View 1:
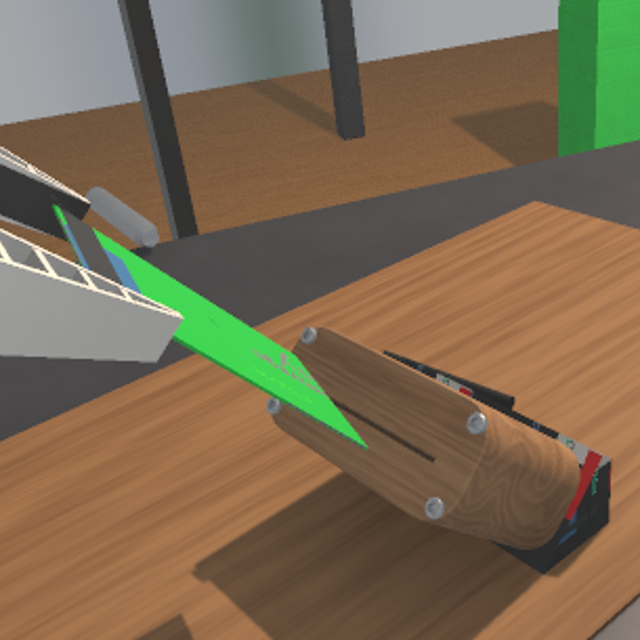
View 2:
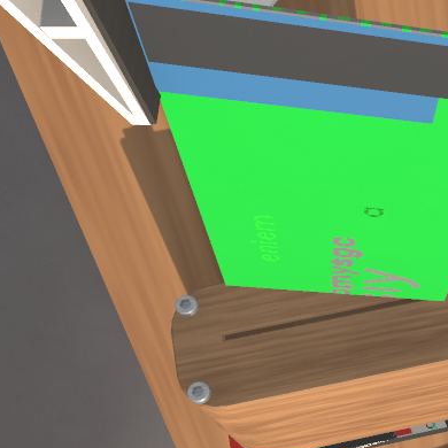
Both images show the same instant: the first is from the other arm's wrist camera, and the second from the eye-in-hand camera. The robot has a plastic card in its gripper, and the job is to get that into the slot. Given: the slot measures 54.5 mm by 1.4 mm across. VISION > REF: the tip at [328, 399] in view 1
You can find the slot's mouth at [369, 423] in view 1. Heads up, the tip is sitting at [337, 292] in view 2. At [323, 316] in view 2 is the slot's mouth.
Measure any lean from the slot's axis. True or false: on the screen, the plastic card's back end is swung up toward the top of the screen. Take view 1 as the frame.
True
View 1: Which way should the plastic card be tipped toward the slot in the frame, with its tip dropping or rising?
rising
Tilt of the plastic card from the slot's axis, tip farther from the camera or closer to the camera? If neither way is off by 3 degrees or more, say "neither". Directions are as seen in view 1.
Closer
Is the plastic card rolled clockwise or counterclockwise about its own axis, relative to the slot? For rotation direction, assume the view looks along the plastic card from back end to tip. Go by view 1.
Clockwise
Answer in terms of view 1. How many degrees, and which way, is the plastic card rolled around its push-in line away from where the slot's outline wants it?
13° clockwise.
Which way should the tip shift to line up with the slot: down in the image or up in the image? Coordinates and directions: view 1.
Down
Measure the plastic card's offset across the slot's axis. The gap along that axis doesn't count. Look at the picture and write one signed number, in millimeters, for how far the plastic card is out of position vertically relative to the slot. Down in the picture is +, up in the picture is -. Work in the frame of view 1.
-1.9 mm
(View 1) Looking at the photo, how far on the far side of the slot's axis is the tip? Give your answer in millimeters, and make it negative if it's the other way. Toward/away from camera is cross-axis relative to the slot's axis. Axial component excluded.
5.4
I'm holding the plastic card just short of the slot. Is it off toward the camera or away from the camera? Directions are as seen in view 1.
It's off away from the camera.
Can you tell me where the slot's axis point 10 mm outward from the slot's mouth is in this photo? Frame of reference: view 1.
[347, 414]
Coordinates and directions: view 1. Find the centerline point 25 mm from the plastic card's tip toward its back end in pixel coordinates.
[265, 361]
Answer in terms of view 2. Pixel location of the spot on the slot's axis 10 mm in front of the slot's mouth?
[317, 299]
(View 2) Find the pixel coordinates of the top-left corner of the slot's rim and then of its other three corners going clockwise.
[227, 333], [418, 295], [419, 299], [227, 338]
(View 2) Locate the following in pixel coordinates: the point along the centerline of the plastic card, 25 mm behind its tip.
[340, 246]
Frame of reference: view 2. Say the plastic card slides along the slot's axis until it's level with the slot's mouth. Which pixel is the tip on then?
[345, 316]
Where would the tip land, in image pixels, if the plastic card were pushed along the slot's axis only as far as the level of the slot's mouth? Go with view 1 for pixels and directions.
[359, 412]
